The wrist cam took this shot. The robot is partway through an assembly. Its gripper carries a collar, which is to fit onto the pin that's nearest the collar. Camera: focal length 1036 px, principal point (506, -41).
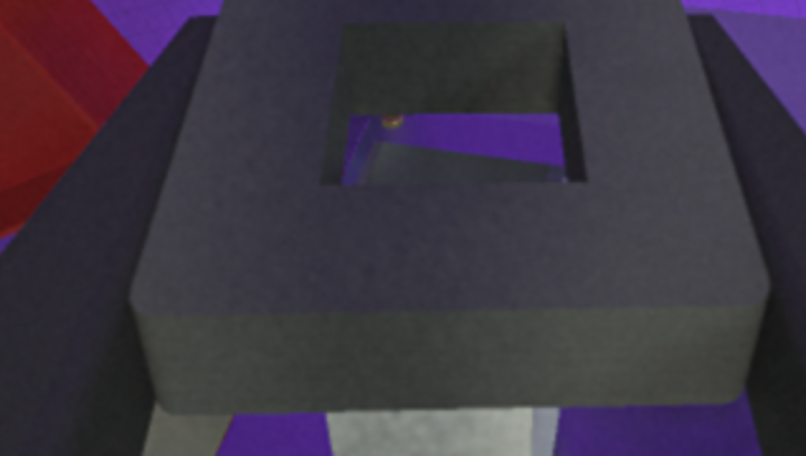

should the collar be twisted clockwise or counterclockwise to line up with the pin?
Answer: clockwise

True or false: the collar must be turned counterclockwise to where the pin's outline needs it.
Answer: False

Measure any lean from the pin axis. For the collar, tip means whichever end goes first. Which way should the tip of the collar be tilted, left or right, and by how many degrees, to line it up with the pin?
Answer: Right, 2 degrees

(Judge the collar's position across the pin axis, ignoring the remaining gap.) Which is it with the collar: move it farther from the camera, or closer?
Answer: Move it farther from the camera, 1 mm.

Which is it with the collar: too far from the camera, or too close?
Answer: Too close to the camera, 1 mm.

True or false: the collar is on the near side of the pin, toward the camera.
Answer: True

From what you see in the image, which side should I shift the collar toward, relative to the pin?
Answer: The left
